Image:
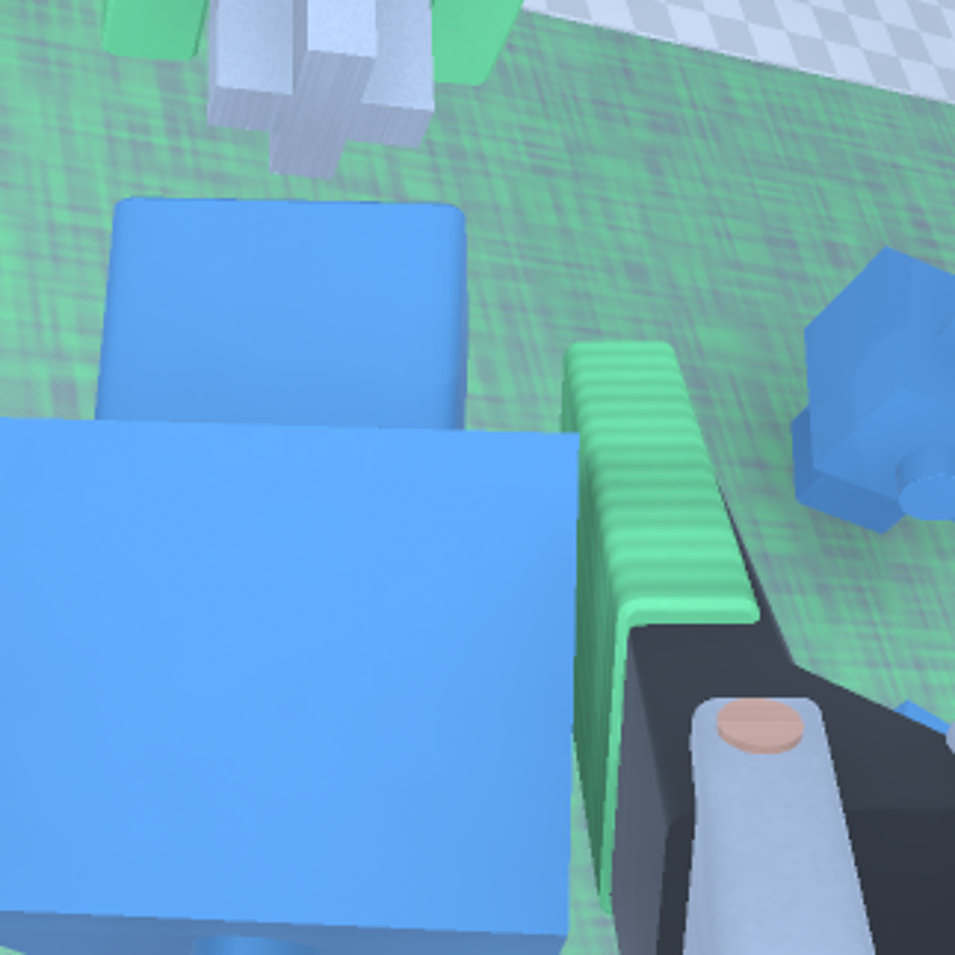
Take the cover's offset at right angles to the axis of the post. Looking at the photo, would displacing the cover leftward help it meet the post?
No

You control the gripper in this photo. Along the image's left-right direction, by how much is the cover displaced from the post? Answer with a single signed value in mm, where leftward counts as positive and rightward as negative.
+1 mm

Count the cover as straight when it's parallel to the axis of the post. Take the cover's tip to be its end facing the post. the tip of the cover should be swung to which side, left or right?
left

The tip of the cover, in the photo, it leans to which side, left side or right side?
right

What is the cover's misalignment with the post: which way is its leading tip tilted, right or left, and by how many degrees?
Right, 4 degrees

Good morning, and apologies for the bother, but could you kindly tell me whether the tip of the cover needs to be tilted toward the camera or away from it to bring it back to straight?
Away

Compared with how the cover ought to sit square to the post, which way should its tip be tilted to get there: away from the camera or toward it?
Away from the camera

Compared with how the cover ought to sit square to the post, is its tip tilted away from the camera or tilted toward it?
Toward it

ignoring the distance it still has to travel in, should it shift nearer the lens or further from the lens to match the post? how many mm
nearer the lens, 2 mm

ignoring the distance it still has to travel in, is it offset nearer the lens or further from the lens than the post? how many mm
further from the lens, 2 mm

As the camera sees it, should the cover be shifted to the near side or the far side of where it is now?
the near side

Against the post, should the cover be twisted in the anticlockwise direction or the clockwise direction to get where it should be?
clockwise

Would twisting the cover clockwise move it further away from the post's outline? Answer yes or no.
No

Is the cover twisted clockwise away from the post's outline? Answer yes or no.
No

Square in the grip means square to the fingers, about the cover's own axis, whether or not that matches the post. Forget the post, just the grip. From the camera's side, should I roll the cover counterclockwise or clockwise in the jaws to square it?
clockwise

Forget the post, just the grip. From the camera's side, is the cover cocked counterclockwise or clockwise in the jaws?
counterclockwise
